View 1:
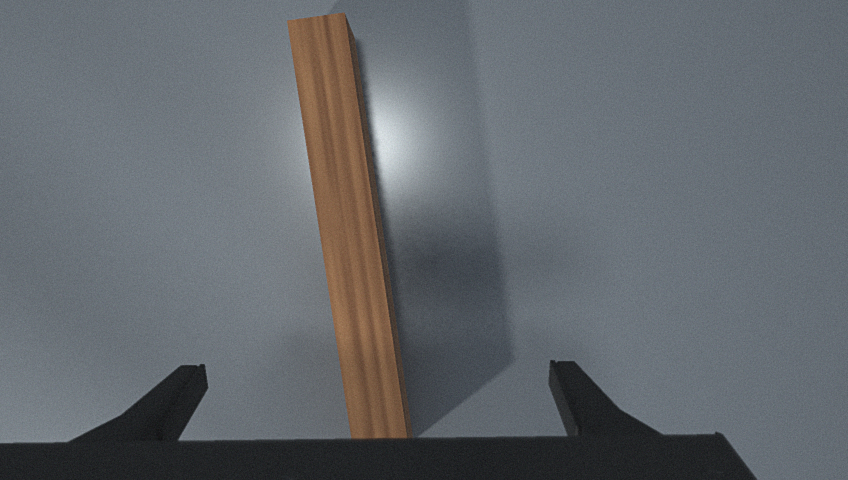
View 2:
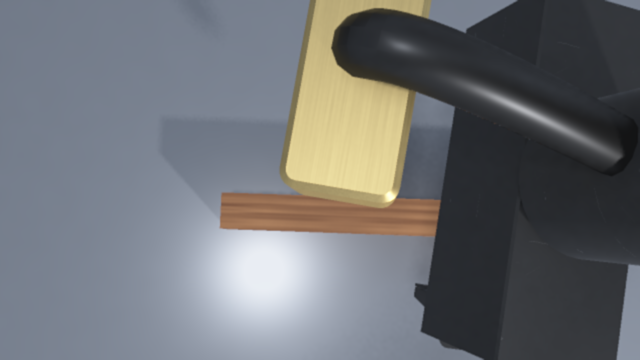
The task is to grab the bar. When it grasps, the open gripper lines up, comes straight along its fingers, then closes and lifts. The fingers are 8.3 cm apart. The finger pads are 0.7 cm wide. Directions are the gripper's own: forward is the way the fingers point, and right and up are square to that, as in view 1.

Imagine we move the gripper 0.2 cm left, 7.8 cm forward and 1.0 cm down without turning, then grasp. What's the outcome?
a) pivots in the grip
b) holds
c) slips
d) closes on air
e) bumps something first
b

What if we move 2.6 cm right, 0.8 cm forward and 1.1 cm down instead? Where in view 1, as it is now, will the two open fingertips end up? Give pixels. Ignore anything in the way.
[323, 393] and [640, 389]

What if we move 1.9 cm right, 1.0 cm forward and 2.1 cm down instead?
[298, 420] and [604, 416]

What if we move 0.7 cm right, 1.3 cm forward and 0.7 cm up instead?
[247, 323] and [567, 320]

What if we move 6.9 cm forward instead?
[271, 269] and [508, 266]
